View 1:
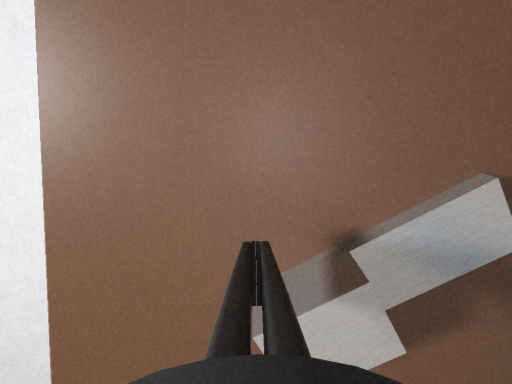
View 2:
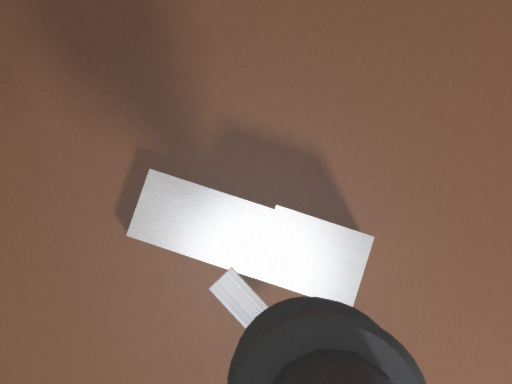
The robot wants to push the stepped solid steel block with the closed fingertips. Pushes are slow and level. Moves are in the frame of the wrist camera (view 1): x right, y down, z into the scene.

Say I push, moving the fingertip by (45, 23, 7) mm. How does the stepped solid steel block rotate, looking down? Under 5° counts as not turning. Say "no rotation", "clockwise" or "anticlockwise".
no rotation
